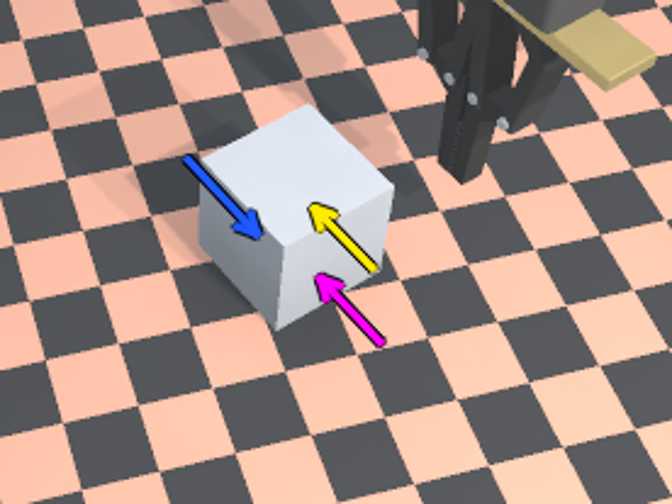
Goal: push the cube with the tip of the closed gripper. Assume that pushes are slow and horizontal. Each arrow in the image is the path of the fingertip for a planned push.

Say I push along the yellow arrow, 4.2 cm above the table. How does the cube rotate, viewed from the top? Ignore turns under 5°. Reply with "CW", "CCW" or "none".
none
